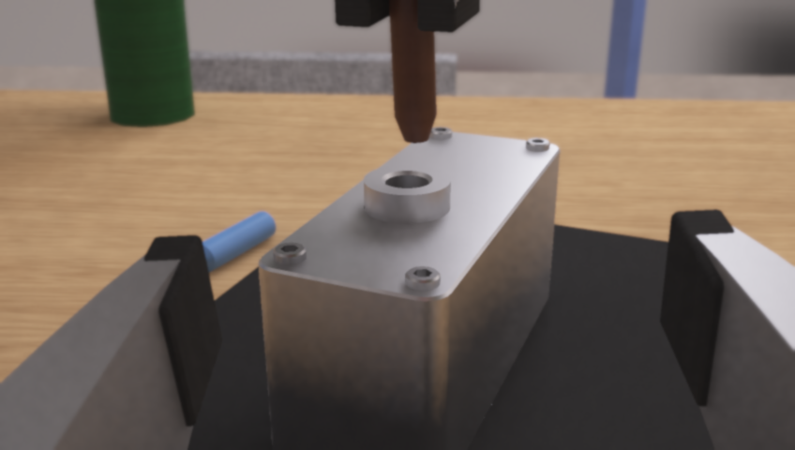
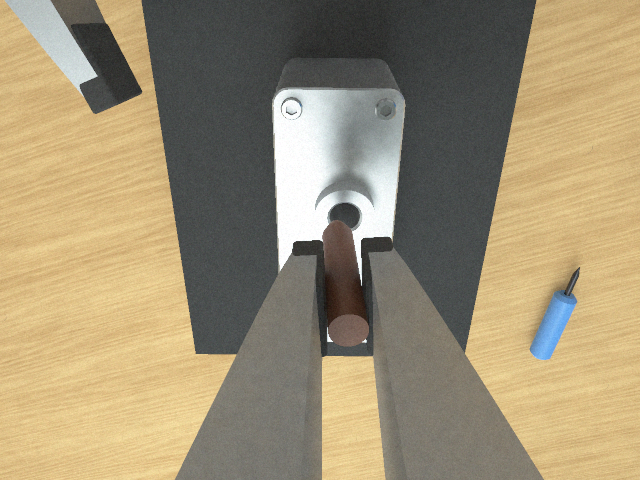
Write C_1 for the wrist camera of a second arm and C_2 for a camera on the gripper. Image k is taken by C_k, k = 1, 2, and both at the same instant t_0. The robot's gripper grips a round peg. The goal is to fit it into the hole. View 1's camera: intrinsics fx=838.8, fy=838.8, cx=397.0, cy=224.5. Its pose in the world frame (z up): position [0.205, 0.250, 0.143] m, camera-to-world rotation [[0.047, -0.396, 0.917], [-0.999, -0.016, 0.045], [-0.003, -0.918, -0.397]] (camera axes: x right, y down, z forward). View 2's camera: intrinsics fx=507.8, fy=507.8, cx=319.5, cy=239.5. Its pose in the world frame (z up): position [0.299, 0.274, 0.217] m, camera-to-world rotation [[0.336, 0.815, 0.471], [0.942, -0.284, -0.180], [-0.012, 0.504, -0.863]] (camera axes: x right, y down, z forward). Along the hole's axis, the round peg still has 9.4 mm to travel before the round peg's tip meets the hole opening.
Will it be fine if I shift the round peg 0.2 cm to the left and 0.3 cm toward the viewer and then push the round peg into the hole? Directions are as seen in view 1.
No. That move goes the wrong way. Tilt the round peg's tail end 2 deg to the right, pivoting on its leading end. Shift the round peg 0.2 cm to the left and 0.3 cm away from the viewer. Then push it straight in.

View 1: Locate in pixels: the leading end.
[416, 139]

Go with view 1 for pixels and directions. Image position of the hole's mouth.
[407, 179]

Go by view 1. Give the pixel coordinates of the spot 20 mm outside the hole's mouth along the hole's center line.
[407, 83]

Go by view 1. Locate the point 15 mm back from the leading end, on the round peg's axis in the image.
[413, 64]

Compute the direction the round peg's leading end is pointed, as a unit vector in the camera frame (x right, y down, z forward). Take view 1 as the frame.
[0.05, 0.92, 0.40]

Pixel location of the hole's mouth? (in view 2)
[344, 217]

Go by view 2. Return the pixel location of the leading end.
[336, 227]

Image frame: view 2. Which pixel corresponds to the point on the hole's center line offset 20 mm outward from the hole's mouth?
[347, 253]

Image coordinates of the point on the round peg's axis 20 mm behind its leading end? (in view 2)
[341, 266]

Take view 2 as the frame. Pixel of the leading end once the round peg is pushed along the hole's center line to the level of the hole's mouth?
[336, 212]

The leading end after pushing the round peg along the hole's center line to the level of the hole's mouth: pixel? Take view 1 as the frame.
[416, 183]

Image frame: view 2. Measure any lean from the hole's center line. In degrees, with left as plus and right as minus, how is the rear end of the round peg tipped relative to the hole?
-2°

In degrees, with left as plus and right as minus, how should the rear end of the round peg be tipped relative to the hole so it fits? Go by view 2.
+2°
